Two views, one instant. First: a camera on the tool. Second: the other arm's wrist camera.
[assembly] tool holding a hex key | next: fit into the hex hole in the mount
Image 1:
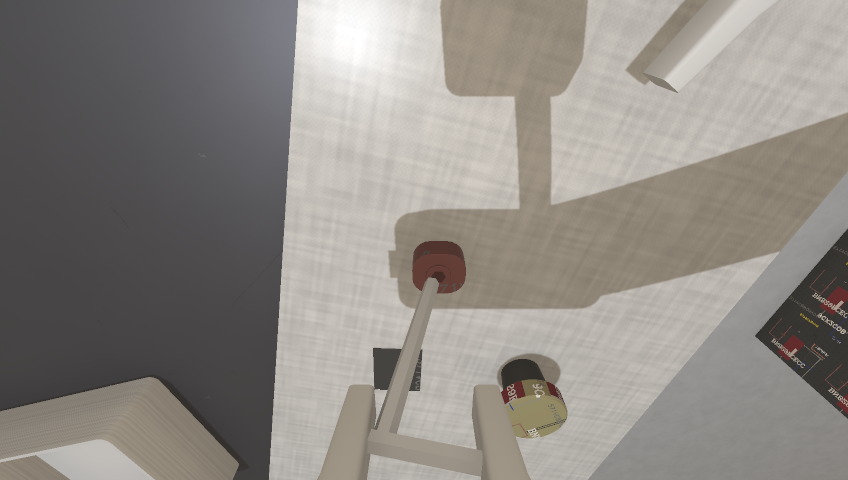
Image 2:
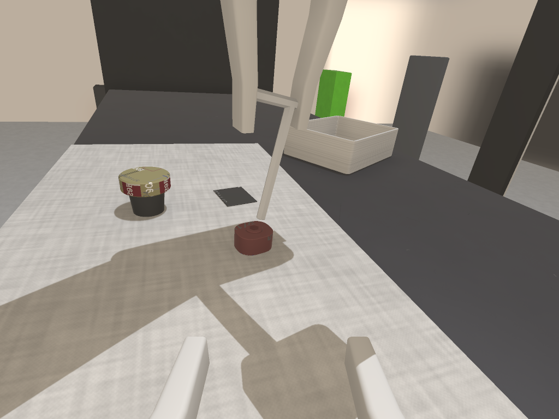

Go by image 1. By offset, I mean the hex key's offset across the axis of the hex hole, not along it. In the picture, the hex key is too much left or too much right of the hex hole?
Too much left
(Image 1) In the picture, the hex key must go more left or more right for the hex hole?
More right
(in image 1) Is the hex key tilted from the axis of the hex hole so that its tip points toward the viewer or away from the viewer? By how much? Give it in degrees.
1° away
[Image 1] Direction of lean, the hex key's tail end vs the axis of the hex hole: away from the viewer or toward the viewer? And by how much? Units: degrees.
1° toward
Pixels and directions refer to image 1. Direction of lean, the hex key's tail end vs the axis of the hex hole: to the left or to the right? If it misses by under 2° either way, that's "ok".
Left
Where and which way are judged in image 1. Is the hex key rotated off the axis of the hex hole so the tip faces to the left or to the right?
Right
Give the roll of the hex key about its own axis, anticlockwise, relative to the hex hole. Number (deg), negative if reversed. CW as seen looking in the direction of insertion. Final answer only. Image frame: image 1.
1
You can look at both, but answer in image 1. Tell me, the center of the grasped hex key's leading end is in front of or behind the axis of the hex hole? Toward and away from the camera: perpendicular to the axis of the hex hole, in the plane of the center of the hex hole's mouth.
In front
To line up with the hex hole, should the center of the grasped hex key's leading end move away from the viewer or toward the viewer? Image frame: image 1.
Away
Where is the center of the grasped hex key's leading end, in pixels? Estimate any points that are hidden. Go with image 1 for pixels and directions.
(432, 282)
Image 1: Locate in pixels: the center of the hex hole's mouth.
(438, 276)
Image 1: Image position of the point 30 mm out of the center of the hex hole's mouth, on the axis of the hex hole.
(440, 314)
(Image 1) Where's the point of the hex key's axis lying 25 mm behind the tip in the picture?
(422, 314)
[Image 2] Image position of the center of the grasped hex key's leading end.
(260, 218)
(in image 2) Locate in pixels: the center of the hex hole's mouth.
(254, 227)
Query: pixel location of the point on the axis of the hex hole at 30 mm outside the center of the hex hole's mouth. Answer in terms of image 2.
(256, 192)
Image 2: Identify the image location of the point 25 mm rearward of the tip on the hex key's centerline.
(268, 187)
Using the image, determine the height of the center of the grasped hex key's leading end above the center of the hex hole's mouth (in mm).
8.8
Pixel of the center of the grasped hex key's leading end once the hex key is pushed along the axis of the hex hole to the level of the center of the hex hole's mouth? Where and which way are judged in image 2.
(259, 228)
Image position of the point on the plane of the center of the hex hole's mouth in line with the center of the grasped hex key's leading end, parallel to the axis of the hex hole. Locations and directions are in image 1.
(431, 272)
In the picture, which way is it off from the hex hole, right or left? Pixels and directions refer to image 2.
right
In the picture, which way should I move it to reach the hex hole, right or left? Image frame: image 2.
left
